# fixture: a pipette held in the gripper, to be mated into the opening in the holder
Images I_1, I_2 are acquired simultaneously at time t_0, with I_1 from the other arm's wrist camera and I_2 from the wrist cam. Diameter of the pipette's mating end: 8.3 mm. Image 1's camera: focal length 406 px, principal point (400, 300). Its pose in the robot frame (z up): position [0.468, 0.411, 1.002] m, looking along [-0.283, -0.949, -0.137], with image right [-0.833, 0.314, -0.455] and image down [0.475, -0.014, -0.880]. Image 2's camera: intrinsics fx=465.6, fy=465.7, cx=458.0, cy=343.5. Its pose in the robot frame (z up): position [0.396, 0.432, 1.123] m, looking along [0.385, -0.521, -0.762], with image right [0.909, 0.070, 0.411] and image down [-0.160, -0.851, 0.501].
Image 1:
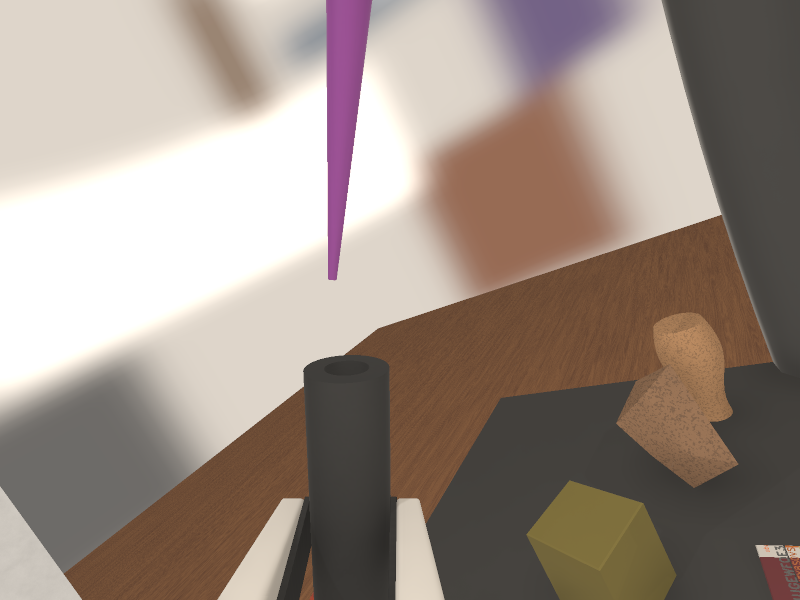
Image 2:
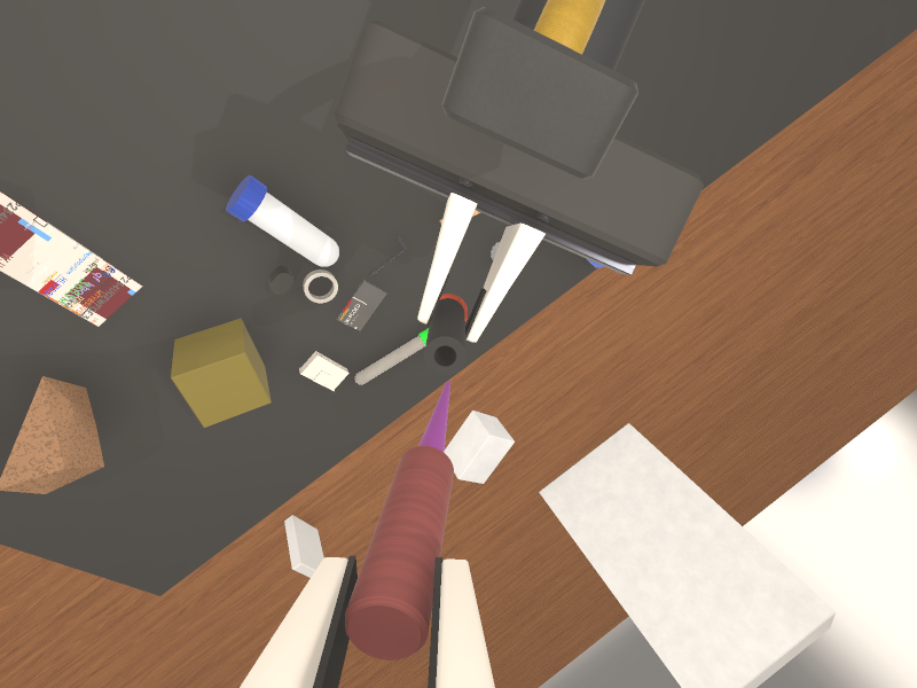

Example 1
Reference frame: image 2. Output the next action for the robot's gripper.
Swing the pipette's back end 5° right, pivoting on its tip. Move the pipette 1.7 mm left and 3.1 mm to the near side. Then slide it straight in.
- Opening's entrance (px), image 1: (346, 367)
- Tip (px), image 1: (332, 279)
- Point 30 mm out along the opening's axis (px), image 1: (342, 209)
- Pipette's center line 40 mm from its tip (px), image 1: (345, 56)
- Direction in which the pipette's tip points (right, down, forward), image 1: [-0.09, 0.98, 0.16]
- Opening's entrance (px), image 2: (445, 356)
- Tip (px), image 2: (448, 383)
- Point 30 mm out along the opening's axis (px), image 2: (442, 391)
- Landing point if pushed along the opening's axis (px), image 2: (449, 363)
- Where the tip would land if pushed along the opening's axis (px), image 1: (335, 363)
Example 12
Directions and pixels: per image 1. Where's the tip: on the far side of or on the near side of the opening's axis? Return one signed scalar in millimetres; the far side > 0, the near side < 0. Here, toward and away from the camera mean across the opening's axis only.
2.8
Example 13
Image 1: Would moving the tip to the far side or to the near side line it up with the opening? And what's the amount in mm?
Near side, 2.8 mm
